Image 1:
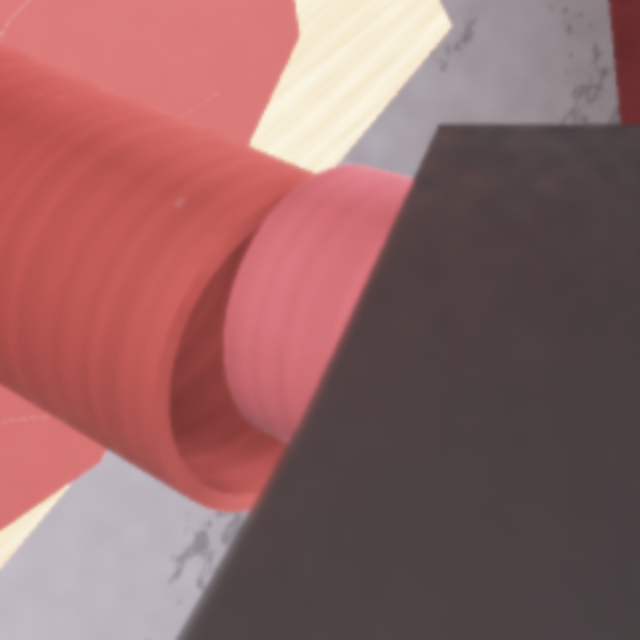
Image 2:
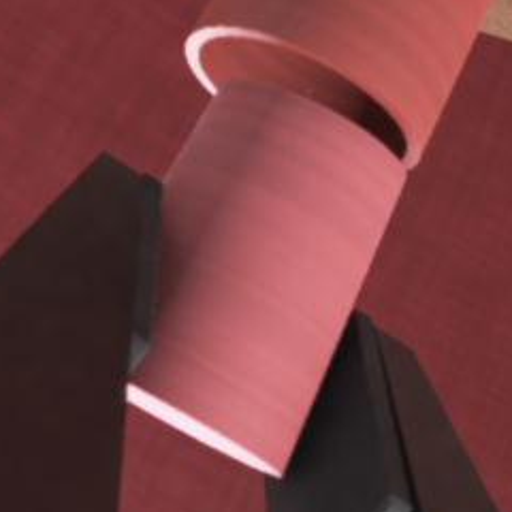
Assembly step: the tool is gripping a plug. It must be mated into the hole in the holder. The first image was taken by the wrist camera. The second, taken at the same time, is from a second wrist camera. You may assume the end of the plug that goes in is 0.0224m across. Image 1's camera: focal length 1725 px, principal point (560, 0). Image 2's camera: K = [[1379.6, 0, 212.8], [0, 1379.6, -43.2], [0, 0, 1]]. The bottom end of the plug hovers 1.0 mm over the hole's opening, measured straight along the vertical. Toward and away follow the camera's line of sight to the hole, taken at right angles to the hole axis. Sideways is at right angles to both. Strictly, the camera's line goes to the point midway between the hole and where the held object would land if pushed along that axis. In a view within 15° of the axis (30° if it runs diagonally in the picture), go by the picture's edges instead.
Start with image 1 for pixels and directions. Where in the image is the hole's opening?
(289, 348)

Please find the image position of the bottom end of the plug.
(322, 299)

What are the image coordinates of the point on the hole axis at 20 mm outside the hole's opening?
(488, 447)

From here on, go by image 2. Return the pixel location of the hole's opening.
(300, 103)

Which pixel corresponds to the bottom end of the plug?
(311, 133)

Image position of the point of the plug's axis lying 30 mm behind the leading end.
(173, 406)

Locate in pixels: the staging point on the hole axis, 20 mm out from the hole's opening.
(210, 279)

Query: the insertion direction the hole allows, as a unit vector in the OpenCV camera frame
[0.45, -0.79, 0.42]

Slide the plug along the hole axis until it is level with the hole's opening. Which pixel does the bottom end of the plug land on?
(315, 125)

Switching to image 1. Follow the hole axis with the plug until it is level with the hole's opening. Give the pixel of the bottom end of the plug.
(313, 295)

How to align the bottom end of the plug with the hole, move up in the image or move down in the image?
down

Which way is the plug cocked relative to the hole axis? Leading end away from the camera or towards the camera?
towards

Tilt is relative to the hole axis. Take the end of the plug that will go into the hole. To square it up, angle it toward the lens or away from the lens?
Away from the lens

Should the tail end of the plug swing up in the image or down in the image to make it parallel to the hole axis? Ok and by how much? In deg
down, 4°

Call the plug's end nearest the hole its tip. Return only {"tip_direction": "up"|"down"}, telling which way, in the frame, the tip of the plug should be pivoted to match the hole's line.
{"tip_direction": "up"}

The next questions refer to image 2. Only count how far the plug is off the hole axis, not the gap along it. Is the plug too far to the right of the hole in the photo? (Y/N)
Y

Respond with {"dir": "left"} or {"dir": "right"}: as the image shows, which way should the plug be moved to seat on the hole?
{"dir": "left"}
